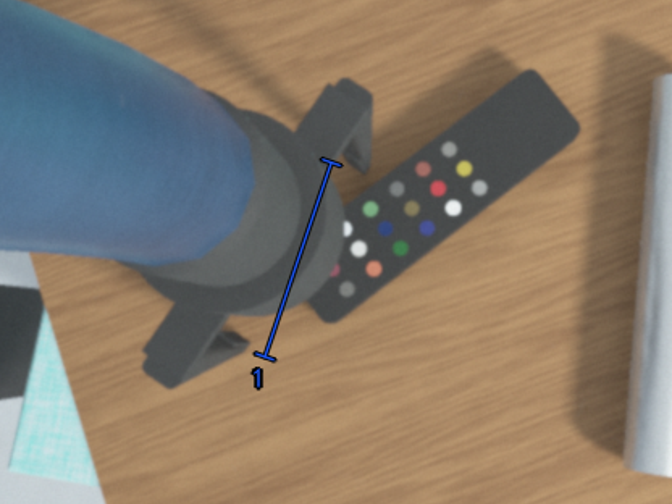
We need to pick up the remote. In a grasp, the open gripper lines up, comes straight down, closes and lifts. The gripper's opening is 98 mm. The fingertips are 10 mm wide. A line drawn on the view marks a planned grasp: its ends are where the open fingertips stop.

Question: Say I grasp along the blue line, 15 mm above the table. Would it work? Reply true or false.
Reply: false
